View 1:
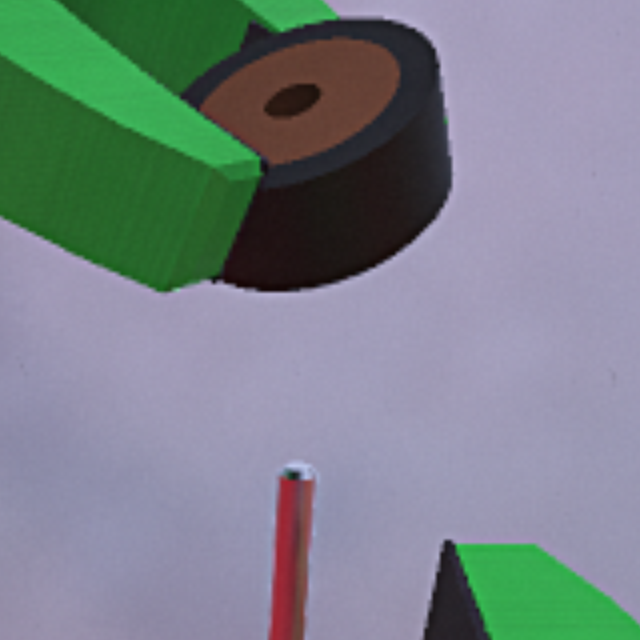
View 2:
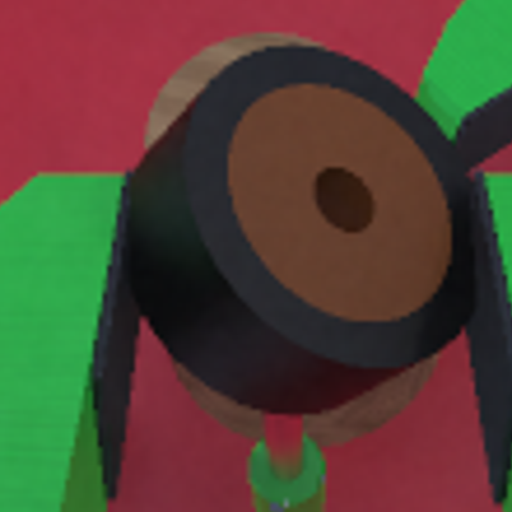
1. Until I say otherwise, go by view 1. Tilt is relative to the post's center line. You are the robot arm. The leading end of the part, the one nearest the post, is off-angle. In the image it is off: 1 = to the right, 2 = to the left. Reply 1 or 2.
1
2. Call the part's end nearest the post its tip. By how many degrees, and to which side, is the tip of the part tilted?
14° to the right
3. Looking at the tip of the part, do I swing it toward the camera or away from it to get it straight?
Toward
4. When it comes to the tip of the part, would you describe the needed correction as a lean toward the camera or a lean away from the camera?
Toward
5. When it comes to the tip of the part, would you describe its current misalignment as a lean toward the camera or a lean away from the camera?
Away
